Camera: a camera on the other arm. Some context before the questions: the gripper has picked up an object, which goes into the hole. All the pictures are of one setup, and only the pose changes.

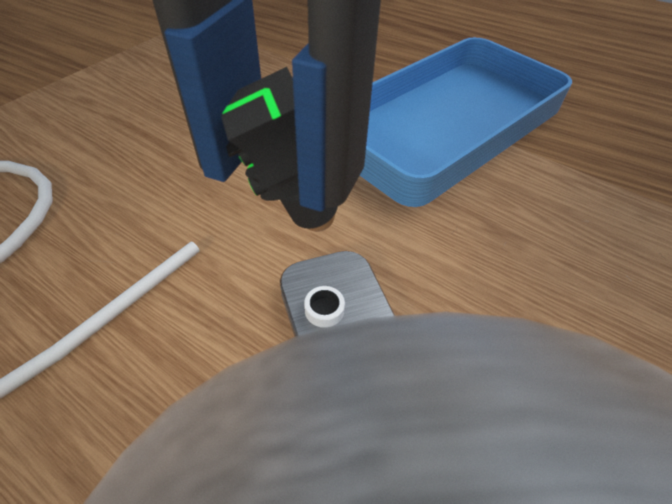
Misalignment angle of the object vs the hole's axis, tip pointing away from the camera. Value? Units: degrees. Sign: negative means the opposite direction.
+8
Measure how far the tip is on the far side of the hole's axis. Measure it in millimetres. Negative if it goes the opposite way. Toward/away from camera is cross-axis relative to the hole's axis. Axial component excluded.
-2.3
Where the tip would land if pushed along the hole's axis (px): [320, 306]

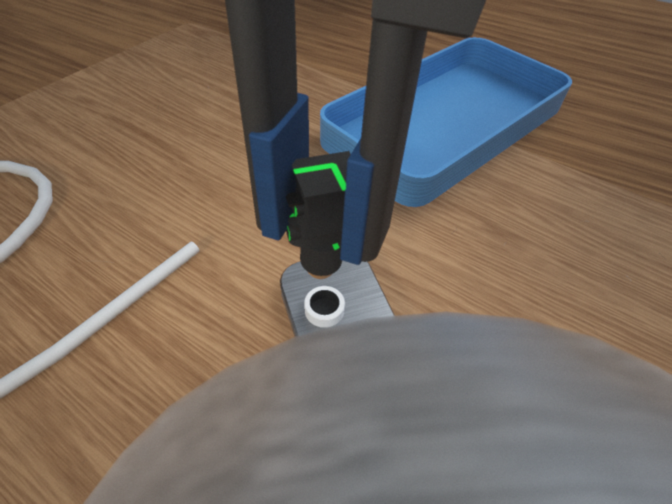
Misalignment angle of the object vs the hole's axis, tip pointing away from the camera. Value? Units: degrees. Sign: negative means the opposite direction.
+1
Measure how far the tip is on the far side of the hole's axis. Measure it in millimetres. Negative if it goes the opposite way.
-0.4
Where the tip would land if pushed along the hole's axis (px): [320, 302]

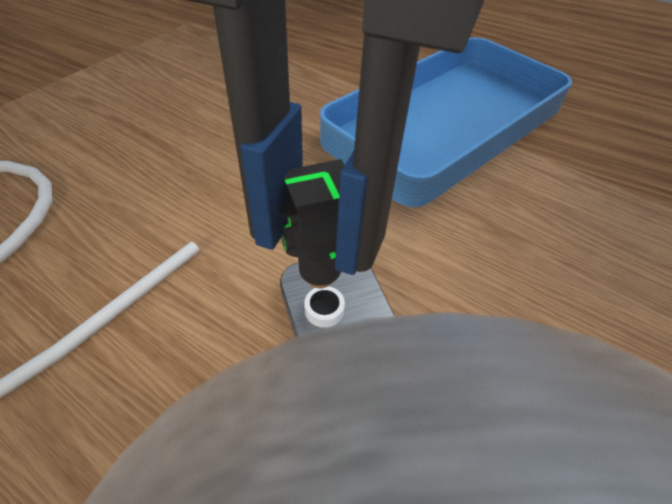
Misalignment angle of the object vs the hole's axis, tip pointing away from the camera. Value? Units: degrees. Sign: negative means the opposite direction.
0
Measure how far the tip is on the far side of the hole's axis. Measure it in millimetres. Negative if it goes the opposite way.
-4.2
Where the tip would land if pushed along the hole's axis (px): [320, 310]

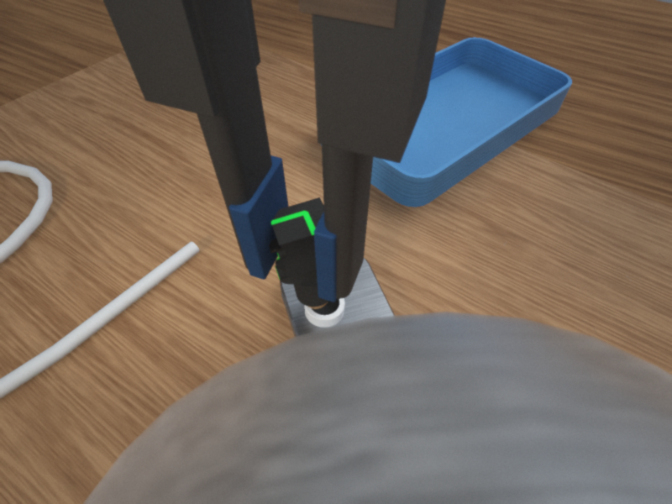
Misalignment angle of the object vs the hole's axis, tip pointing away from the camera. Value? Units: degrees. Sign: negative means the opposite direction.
-1
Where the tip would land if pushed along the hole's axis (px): [316, 302]
